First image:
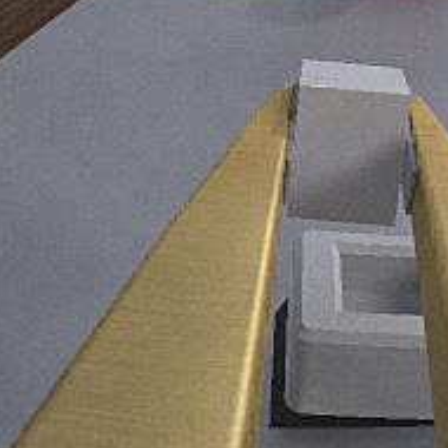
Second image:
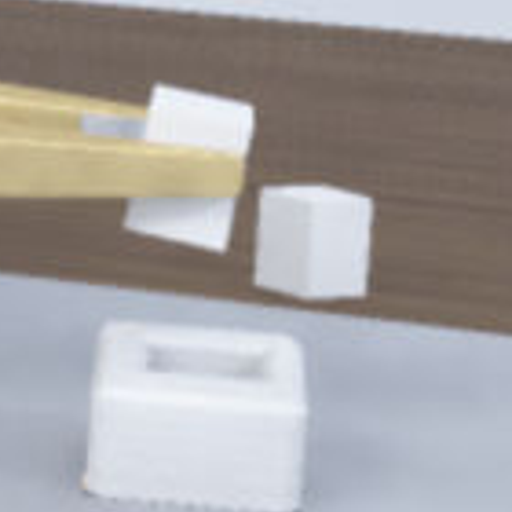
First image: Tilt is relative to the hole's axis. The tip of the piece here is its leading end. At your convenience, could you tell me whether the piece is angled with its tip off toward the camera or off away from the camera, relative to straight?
Toward
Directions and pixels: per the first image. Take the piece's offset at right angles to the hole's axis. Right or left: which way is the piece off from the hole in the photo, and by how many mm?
Left, 12.6 mm
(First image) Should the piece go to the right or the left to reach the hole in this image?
The right
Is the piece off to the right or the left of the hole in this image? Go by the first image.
The left
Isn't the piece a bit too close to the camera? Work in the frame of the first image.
Yes
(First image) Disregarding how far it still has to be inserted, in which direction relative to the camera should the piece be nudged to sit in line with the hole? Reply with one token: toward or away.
away
